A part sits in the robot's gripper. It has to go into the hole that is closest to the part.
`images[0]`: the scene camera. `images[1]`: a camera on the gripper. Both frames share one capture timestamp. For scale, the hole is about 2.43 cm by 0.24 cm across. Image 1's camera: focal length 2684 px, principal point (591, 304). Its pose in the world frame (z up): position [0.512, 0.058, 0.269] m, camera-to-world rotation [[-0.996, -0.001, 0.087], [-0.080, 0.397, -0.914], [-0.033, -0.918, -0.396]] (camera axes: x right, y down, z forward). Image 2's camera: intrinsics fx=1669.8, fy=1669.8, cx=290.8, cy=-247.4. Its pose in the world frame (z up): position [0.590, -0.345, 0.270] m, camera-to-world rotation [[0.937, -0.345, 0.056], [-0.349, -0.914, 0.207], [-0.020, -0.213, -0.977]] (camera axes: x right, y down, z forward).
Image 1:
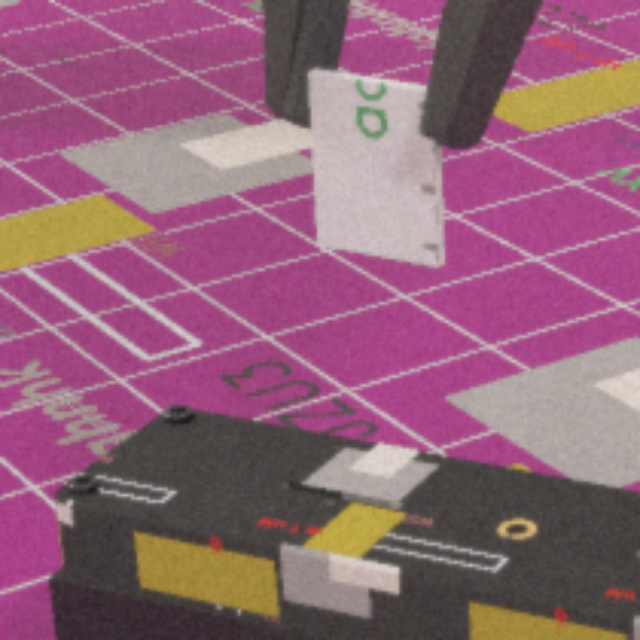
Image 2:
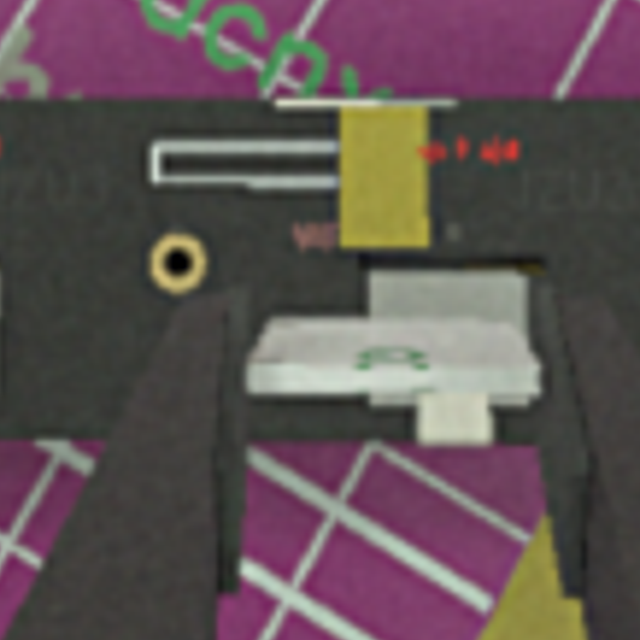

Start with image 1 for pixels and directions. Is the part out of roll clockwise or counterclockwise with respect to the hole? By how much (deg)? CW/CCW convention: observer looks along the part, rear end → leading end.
0°
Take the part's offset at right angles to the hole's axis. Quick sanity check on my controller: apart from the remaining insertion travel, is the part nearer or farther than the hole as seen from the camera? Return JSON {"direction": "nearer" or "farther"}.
{"direction": "nearer"}
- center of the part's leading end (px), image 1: (380, 254)
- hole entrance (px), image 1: (341, 495)
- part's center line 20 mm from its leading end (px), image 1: (375, 146)
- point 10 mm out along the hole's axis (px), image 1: (337, 445)
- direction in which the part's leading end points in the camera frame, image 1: [0.01, 0.91, 0.41]
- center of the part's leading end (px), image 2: (389, 331)
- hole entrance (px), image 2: (454, 264)
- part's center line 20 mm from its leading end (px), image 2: (391, 359)
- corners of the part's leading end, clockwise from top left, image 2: (270, 319), (509, 321), (510, 343), (270, 341)
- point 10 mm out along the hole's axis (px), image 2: (460, 271)
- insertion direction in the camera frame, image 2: [0.02, 0.21, 0.98]
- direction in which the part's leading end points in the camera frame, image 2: [0.05, 0.21, 0.98]
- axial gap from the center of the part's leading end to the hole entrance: 0.0473 m
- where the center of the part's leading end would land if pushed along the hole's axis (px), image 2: (376, 285)
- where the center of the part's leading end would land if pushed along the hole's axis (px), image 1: (397, 498)
